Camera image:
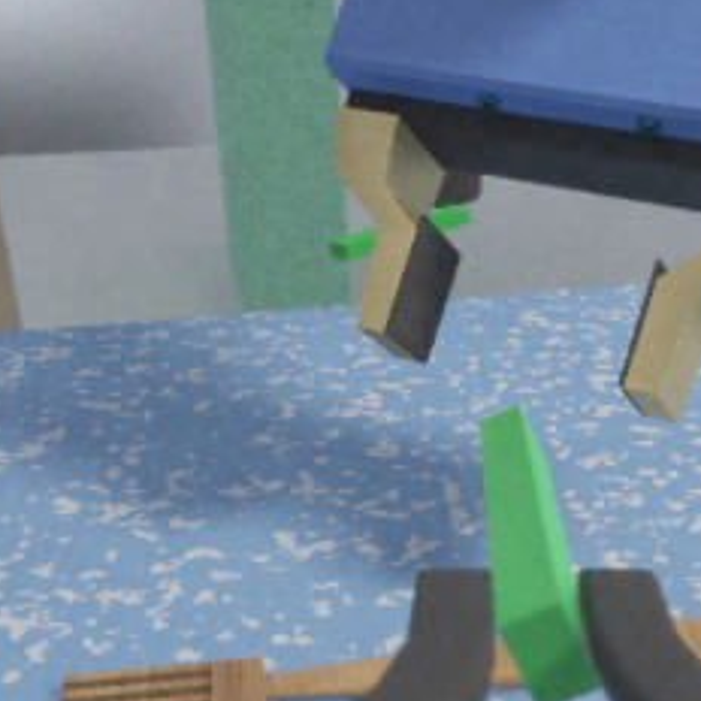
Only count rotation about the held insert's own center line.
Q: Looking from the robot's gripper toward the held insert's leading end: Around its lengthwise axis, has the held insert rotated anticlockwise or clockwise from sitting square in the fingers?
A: anticlockwise
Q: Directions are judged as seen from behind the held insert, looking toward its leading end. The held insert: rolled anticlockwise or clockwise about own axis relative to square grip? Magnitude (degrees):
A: 25° anticlockwise
